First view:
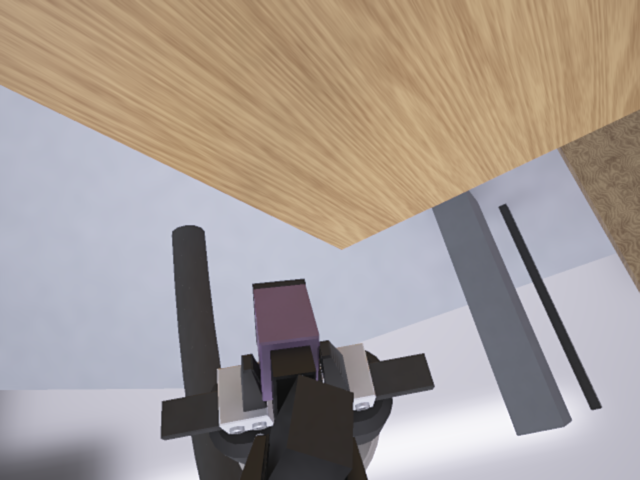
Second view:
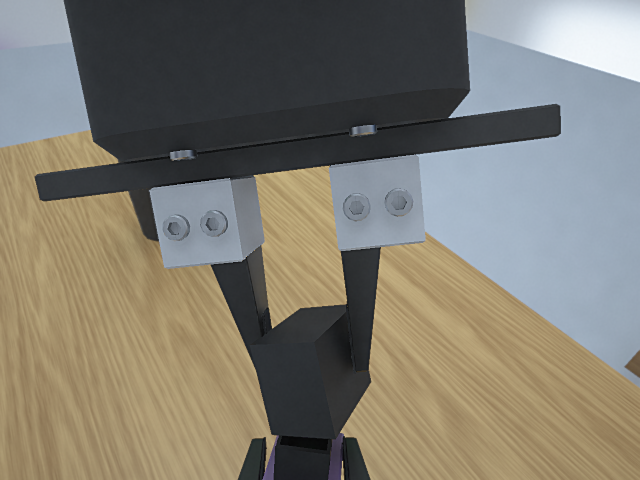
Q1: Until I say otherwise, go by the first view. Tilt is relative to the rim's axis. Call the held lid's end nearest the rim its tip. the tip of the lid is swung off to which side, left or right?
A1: right
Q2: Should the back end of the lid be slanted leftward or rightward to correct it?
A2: It should be slanted rightward.
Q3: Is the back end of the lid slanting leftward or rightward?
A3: It slants leftward.
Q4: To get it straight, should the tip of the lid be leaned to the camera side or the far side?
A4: Lean it 4° to the camera side.
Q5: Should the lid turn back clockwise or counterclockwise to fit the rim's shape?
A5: counterclockwise
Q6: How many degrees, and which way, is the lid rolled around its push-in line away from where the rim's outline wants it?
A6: 19° clockwise.
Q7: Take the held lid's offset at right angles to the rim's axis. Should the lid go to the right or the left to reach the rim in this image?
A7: The left
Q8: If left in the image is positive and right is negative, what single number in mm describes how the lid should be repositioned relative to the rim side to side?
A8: +4 mm
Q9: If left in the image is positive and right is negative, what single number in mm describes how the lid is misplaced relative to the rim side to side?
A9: -4 mm
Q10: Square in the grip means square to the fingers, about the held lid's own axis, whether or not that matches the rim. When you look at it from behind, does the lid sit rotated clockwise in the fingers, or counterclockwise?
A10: clockwise
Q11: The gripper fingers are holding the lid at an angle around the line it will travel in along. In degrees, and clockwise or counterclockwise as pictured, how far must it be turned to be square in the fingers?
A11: 19 degrees, counterclockwise
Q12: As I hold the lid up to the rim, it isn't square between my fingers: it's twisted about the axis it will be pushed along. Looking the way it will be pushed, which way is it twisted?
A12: Clockwise
